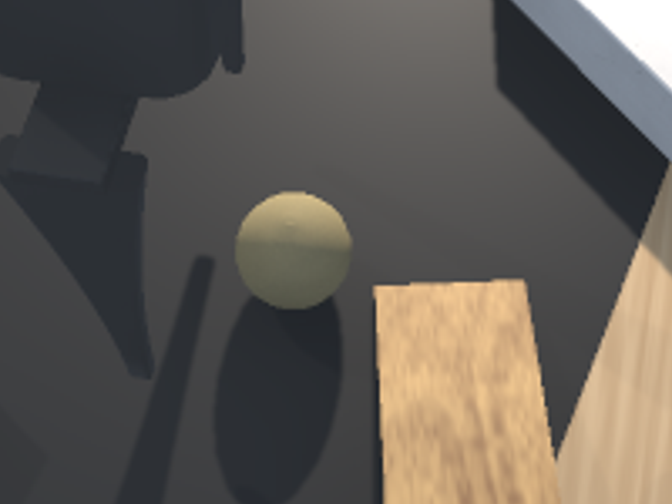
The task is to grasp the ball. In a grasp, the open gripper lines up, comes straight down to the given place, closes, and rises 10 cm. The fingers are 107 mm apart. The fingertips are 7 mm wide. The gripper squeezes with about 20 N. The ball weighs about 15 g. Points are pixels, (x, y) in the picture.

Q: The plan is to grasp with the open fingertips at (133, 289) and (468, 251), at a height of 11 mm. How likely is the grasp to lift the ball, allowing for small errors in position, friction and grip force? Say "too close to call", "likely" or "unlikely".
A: likely
